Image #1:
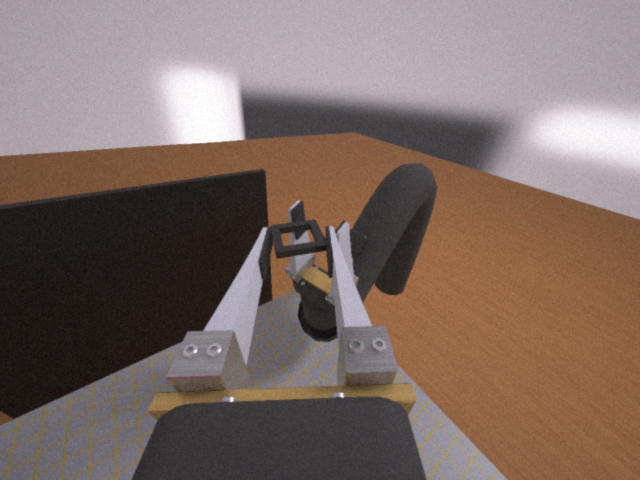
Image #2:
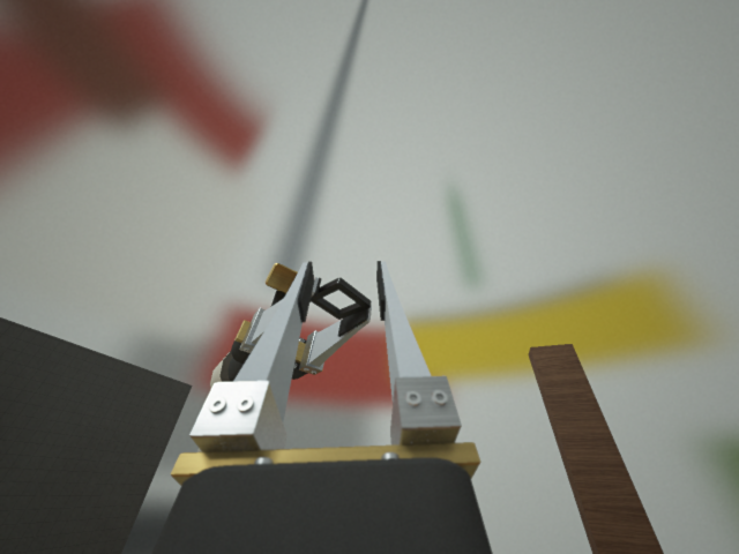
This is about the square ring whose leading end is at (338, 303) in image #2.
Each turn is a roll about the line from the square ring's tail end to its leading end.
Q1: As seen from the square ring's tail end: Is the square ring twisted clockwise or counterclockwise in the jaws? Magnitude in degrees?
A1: counterclockwise, 13.1°
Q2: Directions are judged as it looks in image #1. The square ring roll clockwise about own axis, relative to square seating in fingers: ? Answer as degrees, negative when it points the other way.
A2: -13.1
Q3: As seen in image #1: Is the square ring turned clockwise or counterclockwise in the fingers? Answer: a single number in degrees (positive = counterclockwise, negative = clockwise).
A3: 13.1
